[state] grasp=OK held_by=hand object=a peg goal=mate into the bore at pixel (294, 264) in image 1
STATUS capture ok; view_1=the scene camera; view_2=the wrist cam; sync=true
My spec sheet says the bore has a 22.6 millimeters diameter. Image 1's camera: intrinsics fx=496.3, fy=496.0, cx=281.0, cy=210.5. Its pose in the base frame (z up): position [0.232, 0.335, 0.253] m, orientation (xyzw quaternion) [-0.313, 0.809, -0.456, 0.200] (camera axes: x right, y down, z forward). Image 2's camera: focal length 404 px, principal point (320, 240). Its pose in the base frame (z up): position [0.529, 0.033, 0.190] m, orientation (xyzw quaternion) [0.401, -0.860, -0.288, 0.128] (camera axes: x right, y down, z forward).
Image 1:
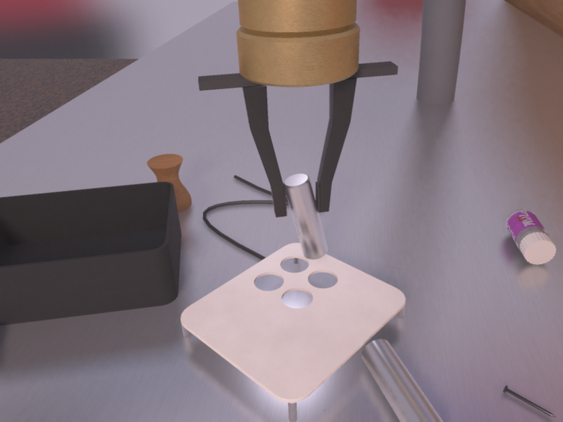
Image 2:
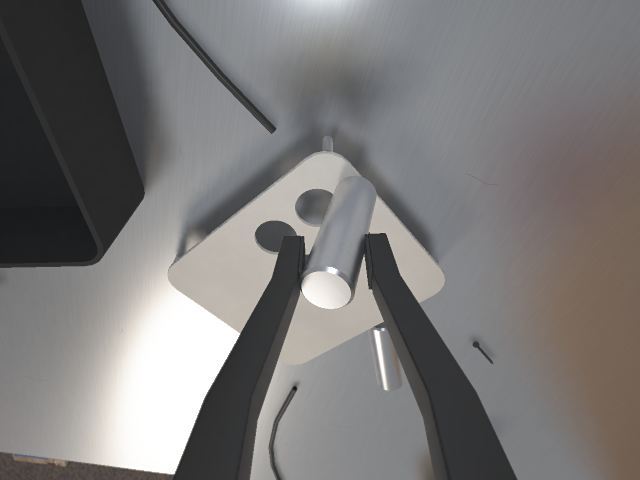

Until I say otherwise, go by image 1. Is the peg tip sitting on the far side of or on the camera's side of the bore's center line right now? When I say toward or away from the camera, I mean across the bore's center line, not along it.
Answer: Far side
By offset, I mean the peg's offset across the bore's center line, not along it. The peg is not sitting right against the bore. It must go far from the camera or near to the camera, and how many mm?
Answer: Near to the camera, by 12.4 mm.
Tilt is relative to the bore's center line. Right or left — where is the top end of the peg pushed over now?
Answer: It is pushed over to the left.
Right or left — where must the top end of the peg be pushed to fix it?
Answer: It must be pushed to the right.
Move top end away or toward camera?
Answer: away
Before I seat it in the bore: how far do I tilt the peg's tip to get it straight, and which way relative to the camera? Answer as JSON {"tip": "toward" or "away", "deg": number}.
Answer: {"tip": "toward", "deg": 2}
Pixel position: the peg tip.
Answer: (315, 252)
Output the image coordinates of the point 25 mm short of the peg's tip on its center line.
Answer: (309, 227)
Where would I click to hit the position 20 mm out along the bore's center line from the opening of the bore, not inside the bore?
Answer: (294, 243)
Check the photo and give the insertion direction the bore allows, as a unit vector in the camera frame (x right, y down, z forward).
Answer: [0.04, 0.86, 0.50]
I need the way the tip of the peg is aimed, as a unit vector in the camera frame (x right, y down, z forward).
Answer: [0.25, 0.82, 0.51]
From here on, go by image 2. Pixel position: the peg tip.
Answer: (356, 193)
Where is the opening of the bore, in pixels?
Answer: (317, 208)
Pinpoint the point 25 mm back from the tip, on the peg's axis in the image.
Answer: (347, 222)
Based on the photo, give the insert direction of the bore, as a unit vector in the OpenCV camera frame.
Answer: [0.01, -0.60, 0.80]
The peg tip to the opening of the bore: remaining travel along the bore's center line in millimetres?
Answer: 2.0 mm
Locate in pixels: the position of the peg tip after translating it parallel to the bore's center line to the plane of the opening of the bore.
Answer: (355, 191)
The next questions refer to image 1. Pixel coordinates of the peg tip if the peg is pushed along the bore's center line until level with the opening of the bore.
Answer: (315, 254)
